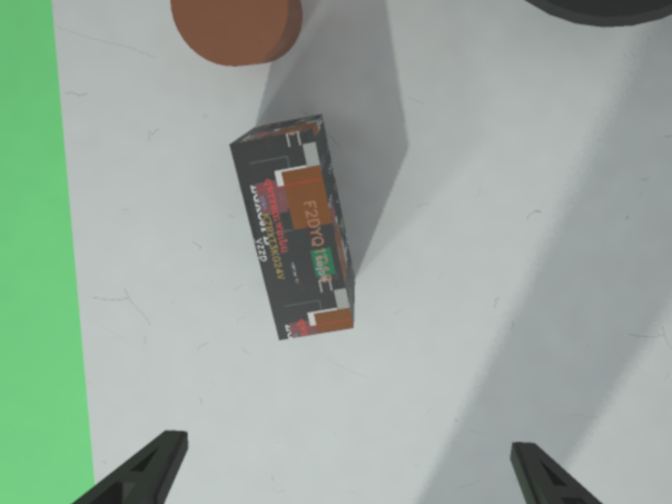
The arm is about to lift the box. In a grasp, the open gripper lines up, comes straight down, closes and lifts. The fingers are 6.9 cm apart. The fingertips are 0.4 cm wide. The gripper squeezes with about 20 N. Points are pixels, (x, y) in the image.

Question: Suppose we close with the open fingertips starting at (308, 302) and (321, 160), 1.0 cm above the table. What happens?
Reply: A finger hits the box on the way in.
